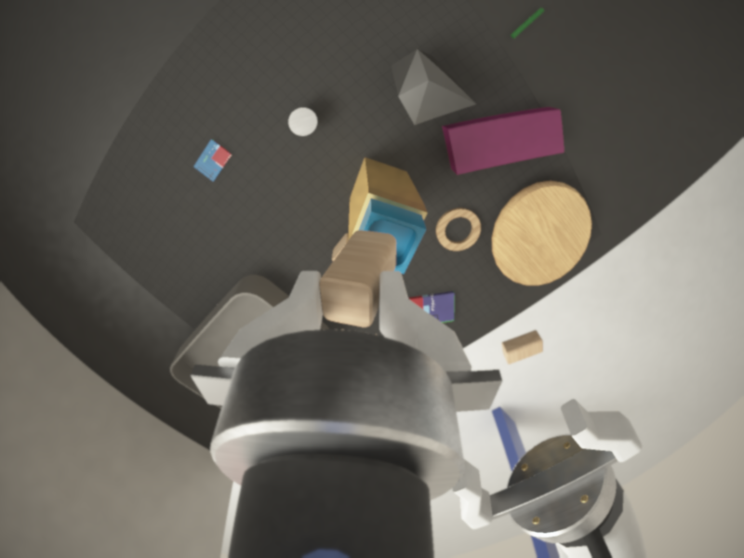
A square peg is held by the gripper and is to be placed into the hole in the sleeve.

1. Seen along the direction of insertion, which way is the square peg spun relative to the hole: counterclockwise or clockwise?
It's spun counterclockwise.
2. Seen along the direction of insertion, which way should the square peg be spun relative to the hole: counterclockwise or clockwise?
It should be spun clockwise.
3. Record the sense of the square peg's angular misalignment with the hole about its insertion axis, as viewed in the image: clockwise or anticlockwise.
anticlockwise
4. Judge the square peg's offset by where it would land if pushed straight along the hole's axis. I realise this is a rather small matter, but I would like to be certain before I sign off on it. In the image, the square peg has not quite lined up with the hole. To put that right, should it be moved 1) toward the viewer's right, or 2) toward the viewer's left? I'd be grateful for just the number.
1
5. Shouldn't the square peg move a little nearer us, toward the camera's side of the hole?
No
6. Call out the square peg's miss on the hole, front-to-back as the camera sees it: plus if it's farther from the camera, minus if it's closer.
-4.6 mm
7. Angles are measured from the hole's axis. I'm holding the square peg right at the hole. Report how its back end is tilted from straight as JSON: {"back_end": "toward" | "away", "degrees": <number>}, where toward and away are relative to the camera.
{"back_end": "toward", "degrees": 3.9}
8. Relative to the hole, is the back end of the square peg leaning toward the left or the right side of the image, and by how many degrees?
Toward the left side, 16.4 degrees
